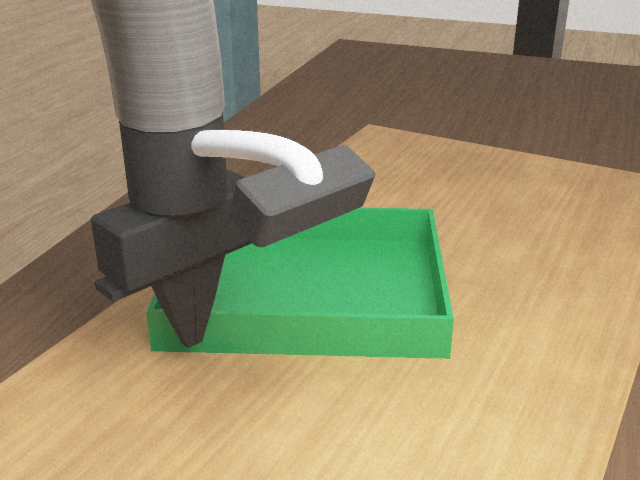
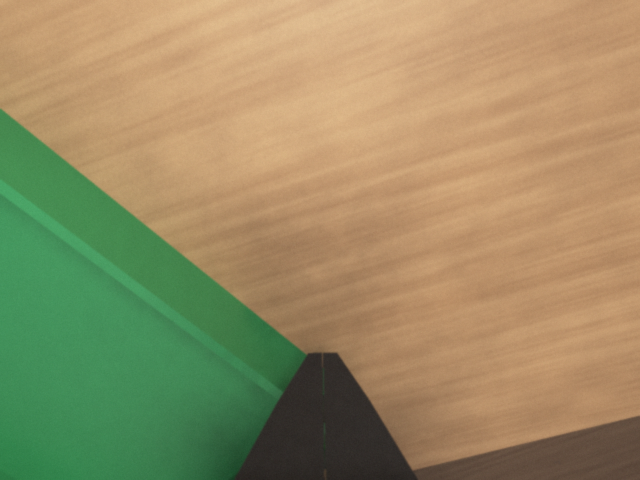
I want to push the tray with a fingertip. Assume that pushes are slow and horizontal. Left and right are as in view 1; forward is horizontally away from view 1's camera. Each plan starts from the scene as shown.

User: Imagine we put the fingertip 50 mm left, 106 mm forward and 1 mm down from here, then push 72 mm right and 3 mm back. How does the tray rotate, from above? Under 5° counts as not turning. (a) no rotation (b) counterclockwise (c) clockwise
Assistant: a

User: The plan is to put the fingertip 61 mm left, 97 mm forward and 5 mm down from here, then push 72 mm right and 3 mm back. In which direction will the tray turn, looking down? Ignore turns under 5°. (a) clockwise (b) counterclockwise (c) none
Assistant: c

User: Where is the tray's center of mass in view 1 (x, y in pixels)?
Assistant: (306, 280)

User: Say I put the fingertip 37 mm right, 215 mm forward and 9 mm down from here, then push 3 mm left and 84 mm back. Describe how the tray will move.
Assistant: It slides, and turns counterclockwise by about 15° (seen from above).

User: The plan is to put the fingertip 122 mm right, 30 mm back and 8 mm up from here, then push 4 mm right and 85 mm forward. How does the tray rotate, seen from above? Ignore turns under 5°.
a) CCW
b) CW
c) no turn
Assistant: a

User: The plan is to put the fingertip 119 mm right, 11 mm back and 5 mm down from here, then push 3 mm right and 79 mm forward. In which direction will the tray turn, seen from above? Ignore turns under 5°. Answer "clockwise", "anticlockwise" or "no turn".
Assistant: anticlockwise

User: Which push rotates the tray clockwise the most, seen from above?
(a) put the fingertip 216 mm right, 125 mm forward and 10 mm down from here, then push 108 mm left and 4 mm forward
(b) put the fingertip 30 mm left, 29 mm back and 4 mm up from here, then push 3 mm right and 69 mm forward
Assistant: (b)

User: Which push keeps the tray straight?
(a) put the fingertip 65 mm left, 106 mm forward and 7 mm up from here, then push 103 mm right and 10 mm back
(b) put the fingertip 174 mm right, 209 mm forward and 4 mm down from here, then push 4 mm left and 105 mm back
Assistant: (a)
